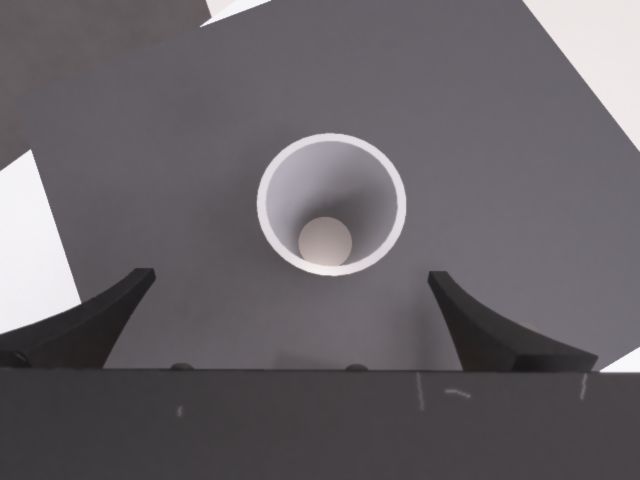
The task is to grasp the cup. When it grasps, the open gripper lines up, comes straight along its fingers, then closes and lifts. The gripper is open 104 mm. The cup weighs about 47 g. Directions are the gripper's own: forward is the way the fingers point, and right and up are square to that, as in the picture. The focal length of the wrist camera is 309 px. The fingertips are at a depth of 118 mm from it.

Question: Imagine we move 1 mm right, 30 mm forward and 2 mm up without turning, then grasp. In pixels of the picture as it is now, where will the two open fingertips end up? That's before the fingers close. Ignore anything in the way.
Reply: [187, 232] and [411, 235]

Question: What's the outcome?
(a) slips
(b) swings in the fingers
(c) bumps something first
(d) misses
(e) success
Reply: e

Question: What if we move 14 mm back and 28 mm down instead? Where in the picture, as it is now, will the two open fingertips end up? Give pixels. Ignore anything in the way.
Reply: [154, 355] and [426, 356]

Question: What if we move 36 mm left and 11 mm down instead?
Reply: [69, 296] and [333, 298]

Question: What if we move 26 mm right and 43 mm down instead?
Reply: [236, 354] and [469, 355]

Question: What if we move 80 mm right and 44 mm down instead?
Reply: [357, 357] and [587, 358]

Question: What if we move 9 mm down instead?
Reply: [159, 293] and [423, 295]

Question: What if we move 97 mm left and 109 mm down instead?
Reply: [20, 441] and [215, 441]

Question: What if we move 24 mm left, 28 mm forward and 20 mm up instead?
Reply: [118, 197] and [361, 200]

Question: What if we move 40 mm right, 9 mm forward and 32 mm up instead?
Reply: [258, 186] and [544, 190]
